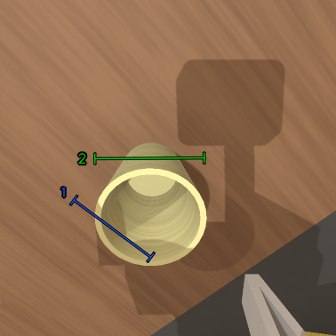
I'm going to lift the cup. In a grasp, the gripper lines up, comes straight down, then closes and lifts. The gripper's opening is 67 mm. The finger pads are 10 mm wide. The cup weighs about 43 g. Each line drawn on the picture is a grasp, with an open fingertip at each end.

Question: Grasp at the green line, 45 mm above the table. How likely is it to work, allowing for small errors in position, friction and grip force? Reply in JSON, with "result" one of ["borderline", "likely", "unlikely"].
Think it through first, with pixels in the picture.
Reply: Open fingertips: (94, 158) and (204, 157)
Way in: clear.
The fingers overlap it by 29 mm from their tips.
They meet a corner or a slope.
That's too steep for friction to hold.
Answer: {"result": "unlikely"}
